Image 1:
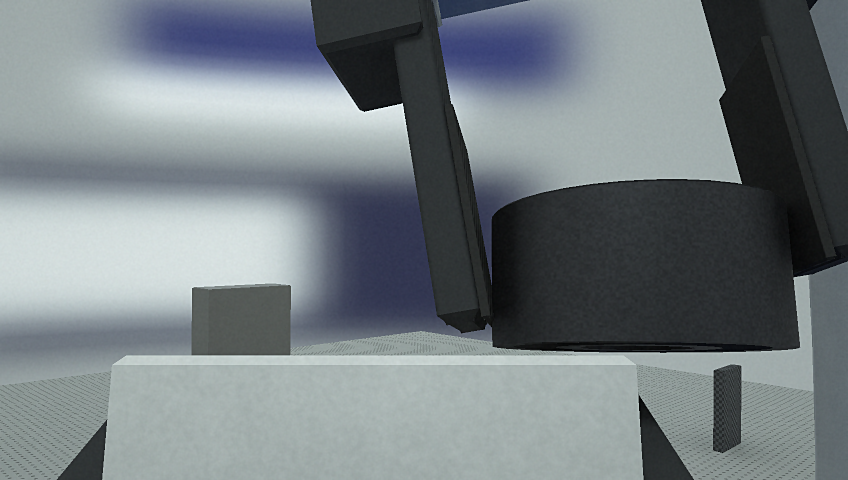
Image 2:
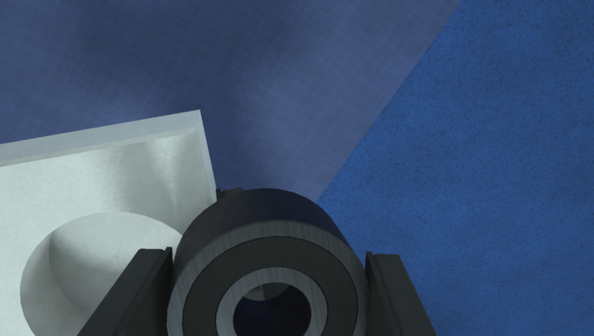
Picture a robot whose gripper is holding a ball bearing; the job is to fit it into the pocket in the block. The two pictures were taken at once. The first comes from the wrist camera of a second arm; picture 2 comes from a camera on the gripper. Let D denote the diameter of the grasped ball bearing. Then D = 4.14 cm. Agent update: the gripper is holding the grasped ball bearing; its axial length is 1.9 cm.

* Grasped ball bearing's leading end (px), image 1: (636, 348)
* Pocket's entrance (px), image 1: (402, 358)
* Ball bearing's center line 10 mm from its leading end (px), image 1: (632, 279)
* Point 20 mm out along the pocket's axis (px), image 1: (402, 222)
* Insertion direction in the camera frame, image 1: [0.00, 0.98, -0.19]
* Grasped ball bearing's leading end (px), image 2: (262, 271)
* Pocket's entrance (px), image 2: (118, 296)
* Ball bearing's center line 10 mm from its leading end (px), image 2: (267, 293)
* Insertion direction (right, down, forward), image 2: [-0.15, -0.27, 0.95]
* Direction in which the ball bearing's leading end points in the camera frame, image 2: [-0.16, -0.26, 0.95]
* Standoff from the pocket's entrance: 1.5 mm
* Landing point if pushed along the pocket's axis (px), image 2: (261, 268)
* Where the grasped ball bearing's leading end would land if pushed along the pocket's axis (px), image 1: (636, 358)
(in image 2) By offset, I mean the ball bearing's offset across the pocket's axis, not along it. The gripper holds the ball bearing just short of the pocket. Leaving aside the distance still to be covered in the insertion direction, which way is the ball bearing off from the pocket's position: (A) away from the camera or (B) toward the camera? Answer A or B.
B
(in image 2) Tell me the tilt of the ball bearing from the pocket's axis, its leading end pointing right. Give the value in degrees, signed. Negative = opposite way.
-0.7
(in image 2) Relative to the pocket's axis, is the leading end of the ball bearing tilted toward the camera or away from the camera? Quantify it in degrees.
Away, 0.8°
